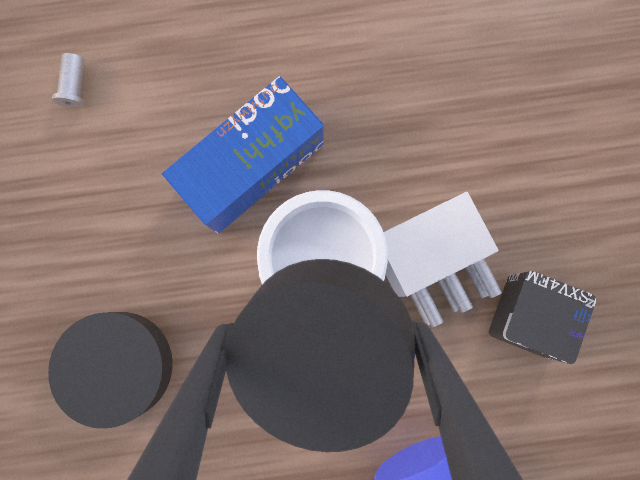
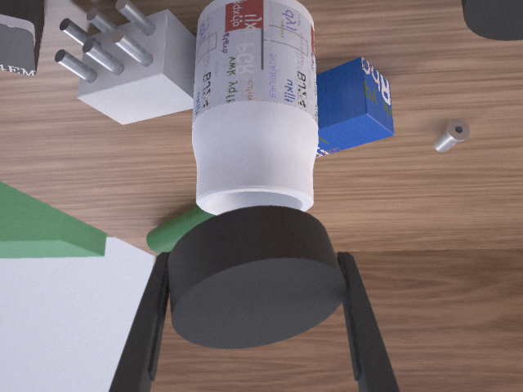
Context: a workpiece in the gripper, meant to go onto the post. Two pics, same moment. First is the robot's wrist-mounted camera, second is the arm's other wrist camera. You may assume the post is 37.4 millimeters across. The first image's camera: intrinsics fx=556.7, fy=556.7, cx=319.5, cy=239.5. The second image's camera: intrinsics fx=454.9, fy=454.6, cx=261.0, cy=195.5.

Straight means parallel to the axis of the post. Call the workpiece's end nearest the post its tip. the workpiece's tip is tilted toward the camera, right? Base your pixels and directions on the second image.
no
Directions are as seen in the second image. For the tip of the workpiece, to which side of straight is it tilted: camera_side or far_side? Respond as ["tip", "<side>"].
["tip", "far_side"]
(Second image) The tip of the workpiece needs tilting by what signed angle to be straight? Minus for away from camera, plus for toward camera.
+25°
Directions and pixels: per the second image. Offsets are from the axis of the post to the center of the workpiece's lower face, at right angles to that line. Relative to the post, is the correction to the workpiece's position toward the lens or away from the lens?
Away from the lens
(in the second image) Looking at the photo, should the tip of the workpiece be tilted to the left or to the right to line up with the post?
To the right.
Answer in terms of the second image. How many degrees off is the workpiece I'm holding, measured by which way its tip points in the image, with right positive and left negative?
-11°
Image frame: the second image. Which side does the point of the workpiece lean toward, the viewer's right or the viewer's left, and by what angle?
The viewer's left, 11°
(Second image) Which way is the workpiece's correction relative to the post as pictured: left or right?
Right
